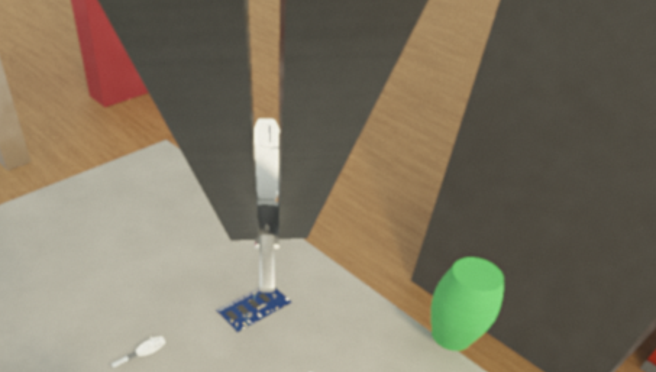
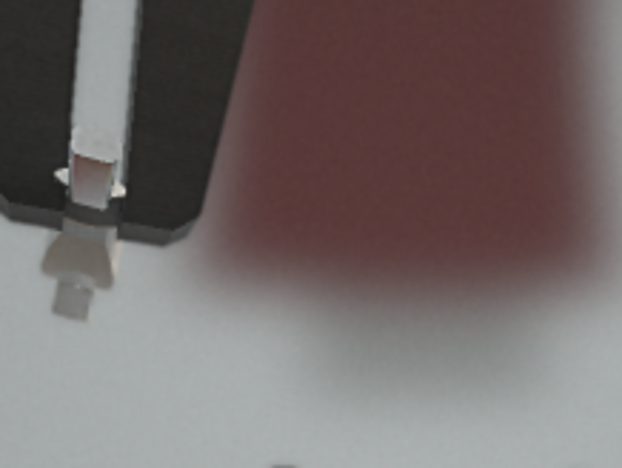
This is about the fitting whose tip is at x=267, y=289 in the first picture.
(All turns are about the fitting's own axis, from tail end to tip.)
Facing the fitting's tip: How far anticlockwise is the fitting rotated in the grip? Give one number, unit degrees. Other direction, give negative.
-5.4

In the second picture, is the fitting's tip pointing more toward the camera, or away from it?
toward

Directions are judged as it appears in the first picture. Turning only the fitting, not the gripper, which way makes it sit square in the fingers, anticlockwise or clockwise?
anticlockwise
